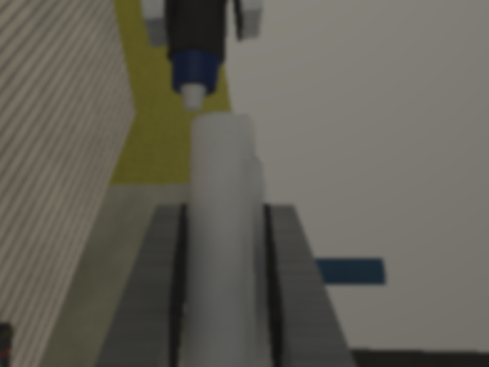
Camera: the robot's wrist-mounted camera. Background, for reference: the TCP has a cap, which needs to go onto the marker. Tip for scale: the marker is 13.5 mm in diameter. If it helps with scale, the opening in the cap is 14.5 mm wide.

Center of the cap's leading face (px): [223, 121]
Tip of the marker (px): [192, 108]
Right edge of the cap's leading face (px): [254, 122]
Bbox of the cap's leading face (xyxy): [191, 111, 254, 131]
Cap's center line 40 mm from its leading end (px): [222, 316]
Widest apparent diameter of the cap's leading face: 63 px
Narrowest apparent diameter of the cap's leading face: 20 px
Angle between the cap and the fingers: 44.3°
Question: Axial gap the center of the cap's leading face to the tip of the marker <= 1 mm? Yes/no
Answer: Yes
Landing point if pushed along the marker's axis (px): [223, 119]
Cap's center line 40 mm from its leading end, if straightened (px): [216, 316]
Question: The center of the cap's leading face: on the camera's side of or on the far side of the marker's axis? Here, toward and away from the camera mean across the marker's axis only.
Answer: Far side
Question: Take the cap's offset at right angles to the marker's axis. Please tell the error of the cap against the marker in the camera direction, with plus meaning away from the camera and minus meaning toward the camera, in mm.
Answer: +7.4 mm
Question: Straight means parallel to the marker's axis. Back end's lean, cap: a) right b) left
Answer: a
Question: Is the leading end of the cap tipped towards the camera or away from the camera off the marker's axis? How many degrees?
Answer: 0.0°
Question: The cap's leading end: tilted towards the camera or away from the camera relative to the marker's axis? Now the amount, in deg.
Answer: 0.0°
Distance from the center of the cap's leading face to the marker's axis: 11.1 mm
